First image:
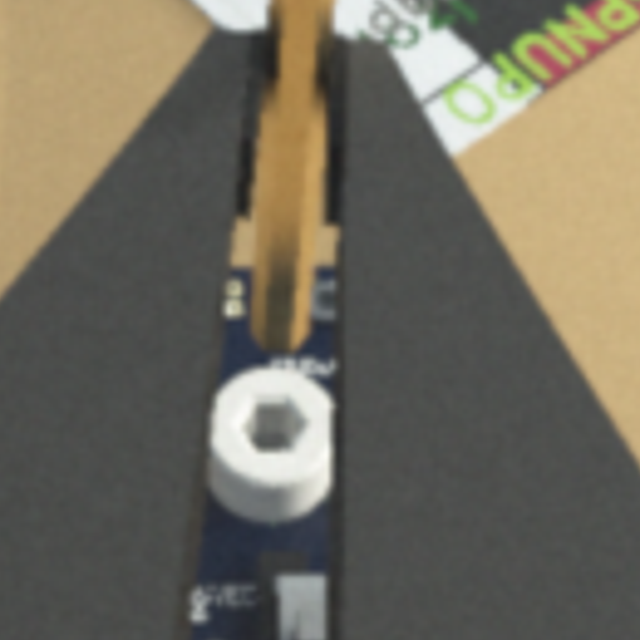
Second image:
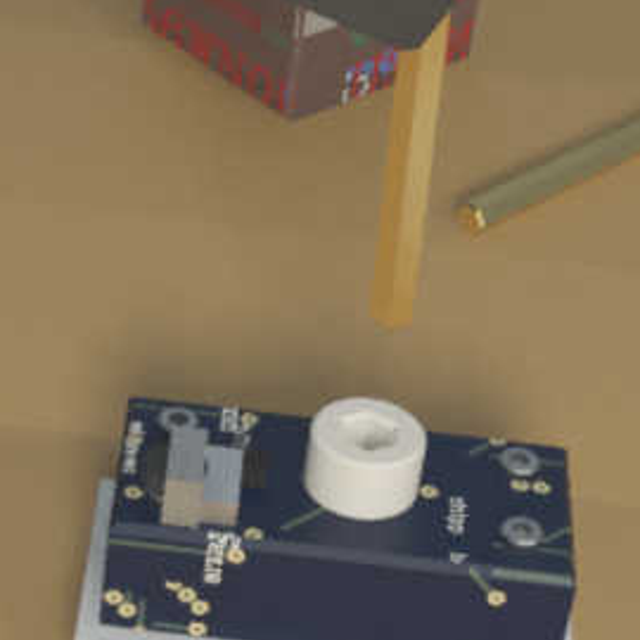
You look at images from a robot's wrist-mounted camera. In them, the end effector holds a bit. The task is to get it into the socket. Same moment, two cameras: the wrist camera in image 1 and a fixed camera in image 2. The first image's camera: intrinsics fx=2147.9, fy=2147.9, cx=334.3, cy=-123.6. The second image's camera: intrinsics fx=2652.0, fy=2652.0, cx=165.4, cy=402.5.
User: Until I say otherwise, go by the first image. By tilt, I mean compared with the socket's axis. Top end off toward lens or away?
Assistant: toward

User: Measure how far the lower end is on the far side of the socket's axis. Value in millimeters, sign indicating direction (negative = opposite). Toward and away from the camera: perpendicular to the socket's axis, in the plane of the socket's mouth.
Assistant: 0

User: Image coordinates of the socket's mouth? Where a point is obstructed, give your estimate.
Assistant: [271, 424]

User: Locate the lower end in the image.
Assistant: [278, 332]

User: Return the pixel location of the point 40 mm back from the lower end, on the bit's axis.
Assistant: [299, 33]

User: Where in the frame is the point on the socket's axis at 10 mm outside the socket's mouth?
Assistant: [274, 362]

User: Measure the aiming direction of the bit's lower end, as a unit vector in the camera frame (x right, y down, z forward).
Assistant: [-0.05, 0.67, 0.74]

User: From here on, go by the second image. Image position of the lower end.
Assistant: [390, 316]

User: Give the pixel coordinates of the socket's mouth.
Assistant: [369, 430]

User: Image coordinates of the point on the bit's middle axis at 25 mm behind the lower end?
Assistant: [417, 90]

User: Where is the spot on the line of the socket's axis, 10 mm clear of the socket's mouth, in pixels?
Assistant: [382, 349]

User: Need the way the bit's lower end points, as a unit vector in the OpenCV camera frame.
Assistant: [-0.05, 0.80, 0.60]

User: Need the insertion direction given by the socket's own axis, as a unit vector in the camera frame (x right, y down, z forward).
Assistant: [-0.09, 0.80, 0.60]

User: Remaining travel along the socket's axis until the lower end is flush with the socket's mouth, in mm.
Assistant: 14 mm

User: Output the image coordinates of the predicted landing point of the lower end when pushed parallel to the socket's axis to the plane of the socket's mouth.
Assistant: [371, 432]

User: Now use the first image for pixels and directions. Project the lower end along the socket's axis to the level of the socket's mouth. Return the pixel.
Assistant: [274, 421]
